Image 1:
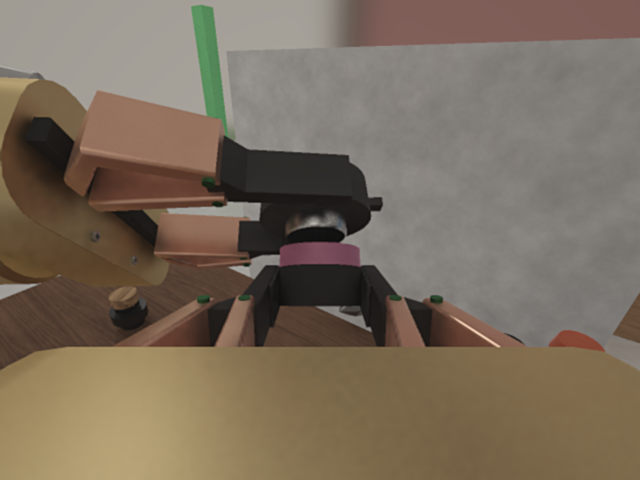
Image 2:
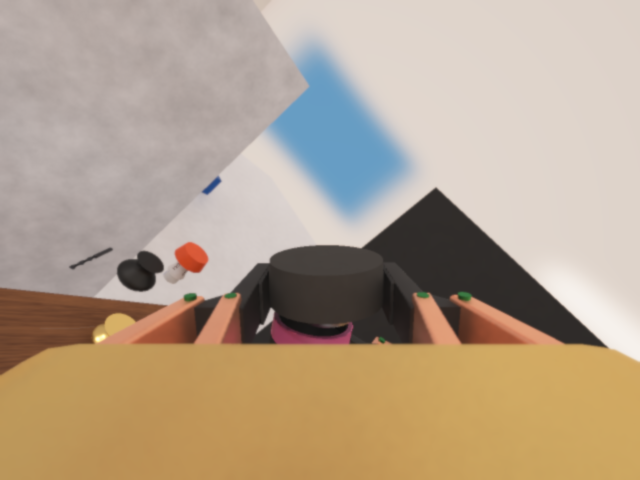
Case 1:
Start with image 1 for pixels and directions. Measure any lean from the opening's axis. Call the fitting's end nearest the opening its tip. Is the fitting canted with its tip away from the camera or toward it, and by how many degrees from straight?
Tip toward the camera, 10°

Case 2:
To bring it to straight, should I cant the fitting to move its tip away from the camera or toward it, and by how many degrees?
Tip away from the camera, 10°

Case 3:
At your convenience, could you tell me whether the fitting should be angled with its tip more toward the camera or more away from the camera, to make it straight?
Away

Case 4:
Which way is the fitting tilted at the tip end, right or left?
Right

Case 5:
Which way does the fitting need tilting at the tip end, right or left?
Left

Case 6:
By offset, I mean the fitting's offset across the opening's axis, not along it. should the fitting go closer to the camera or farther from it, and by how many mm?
farther from the camera, 6.2 mm

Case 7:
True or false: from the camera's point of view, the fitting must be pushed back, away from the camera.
True

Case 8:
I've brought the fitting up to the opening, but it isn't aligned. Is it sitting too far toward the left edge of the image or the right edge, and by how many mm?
The left edge, 2.0 mm

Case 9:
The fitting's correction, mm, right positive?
2.0 mm
